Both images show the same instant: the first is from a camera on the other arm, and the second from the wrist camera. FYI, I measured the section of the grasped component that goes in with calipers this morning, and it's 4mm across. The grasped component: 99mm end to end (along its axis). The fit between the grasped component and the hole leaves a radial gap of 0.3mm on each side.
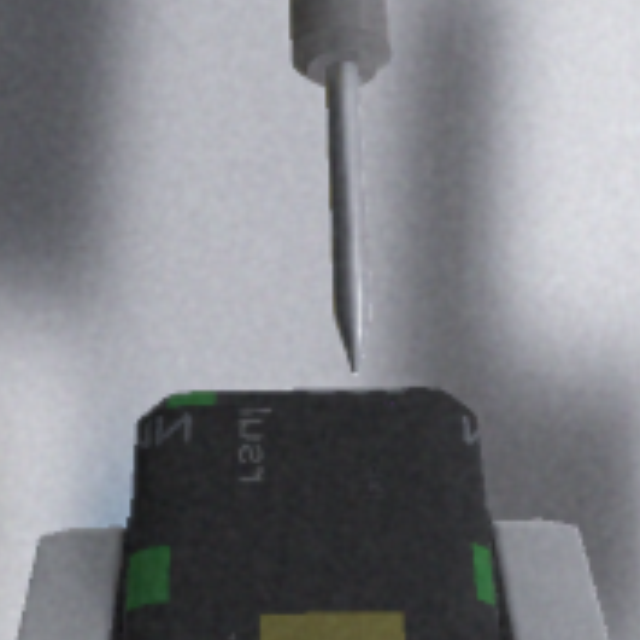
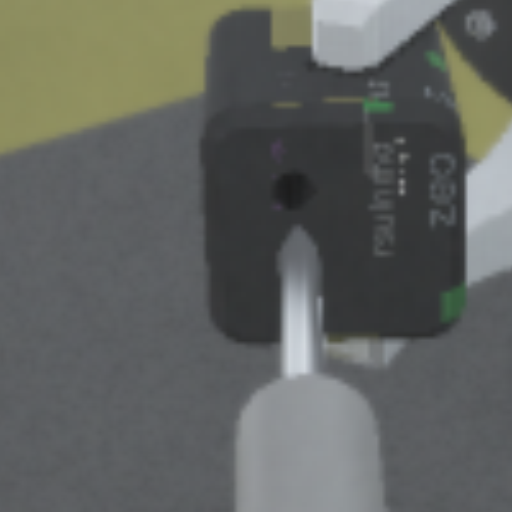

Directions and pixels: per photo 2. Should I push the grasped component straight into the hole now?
Yes. It's lined up and straight, so push it straight in.

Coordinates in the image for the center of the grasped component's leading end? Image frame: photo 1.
x=355, y=374

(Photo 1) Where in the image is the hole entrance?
x=361, y=461

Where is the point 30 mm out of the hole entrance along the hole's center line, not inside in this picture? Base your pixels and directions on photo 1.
x=348, y=186

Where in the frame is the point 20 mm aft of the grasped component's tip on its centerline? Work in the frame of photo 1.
x=347, y=197

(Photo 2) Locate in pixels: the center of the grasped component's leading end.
x=298, y=227

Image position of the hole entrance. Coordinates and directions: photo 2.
x=293, y=191

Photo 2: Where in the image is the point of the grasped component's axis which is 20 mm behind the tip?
x=302, y=323

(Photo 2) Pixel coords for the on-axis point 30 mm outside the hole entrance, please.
x=299, y=330

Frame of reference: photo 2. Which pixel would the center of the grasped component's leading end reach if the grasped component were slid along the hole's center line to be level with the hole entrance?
x=296, y=192

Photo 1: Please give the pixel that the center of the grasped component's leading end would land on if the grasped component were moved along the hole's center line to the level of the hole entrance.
x=359, y=460
